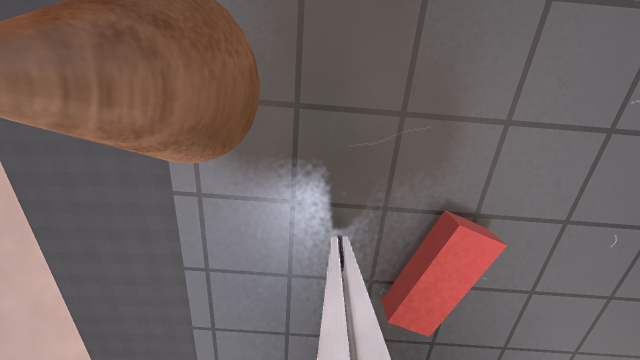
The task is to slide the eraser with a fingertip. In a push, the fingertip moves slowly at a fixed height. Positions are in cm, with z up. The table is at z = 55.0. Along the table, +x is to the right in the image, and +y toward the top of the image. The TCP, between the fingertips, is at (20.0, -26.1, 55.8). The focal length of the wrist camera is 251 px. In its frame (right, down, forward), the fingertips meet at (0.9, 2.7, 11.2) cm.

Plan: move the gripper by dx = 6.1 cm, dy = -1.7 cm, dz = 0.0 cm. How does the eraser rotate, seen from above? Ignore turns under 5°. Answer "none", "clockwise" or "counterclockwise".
clockwise
